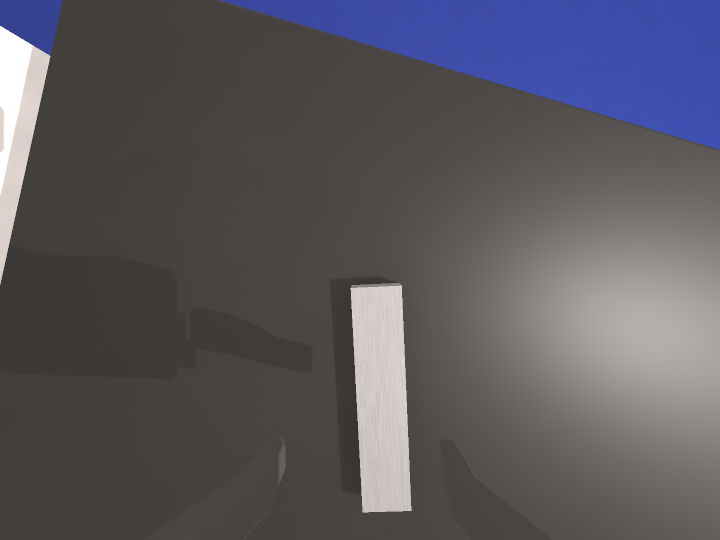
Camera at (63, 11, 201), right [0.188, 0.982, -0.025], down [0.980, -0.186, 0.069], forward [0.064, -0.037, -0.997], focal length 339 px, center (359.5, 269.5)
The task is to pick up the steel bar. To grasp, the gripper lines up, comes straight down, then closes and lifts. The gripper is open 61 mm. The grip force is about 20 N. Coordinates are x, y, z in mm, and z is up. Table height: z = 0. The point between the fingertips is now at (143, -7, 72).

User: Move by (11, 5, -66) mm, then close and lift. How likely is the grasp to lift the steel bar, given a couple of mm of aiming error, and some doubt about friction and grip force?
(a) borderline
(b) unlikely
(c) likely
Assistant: c

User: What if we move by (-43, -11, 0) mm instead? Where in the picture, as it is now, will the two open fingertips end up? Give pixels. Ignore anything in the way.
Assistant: (236, 351) and (392, 356)

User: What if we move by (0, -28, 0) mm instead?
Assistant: (217, 463) and (369, 470)

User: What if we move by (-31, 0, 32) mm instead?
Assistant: (238, 419) and (444, 427)
